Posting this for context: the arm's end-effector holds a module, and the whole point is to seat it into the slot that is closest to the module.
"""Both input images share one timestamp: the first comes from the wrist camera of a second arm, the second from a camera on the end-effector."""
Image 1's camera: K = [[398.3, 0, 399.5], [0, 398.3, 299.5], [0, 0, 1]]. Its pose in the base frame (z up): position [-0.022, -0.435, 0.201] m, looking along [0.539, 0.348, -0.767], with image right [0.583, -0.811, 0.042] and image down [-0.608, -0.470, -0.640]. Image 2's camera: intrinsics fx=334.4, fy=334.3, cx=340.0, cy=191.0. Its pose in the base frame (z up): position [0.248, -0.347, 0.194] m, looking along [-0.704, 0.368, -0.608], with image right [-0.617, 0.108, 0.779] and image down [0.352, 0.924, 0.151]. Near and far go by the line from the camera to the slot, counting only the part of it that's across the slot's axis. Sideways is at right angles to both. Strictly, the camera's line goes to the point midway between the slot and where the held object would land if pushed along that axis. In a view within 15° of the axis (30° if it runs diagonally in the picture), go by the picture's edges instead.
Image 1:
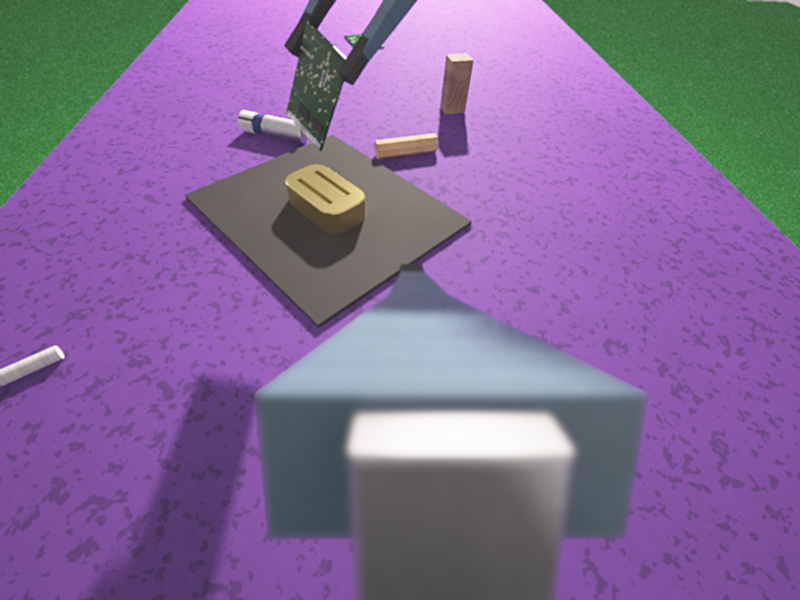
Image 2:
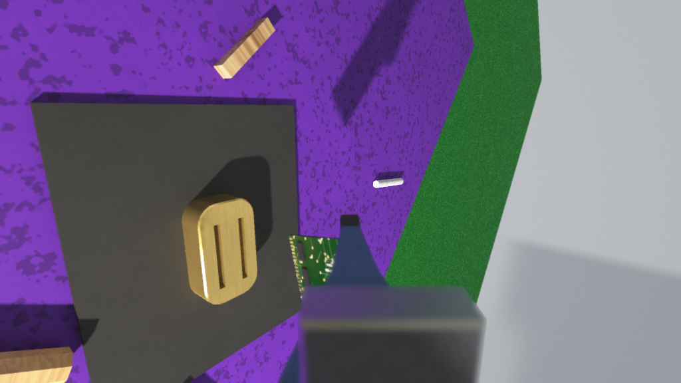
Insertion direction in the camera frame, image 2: [-0.78, -0.15, 0.61]
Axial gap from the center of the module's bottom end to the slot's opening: 46.1 mm
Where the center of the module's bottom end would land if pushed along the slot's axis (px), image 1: (312, 191)
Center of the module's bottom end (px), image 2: (296, 268)
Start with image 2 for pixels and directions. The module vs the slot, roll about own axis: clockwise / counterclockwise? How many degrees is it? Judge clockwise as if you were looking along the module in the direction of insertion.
0 deg
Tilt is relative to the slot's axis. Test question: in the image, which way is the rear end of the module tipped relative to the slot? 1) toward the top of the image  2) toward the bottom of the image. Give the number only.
1
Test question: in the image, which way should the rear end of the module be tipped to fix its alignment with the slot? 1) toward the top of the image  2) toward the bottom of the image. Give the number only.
2
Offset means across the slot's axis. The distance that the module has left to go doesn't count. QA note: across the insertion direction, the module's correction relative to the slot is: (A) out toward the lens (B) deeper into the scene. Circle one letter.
A
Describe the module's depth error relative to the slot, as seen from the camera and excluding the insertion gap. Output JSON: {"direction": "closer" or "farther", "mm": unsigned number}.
{"direction": "farther", "mm": 1.6}
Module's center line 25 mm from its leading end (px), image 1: (313, 96)
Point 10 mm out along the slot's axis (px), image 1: (312, 179)
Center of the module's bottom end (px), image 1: (303, 132)
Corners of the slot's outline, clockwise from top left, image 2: (238, 218), (243, 217), (247, 276), (242, 279)
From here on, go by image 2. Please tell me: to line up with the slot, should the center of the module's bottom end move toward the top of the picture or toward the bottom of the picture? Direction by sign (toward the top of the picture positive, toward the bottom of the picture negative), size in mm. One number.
-1.1
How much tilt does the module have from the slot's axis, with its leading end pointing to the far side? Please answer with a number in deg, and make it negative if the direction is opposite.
22
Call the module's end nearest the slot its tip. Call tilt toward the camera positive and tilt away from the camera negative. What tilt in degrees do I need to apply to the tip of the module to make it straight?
+22°
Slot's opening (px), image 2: (243, 248)
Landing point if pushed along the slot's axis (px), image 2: (245, 247)
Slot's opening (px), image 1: (314, 190)
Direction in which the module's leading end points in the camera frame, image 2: [-0.56, 0.07, 0.82]
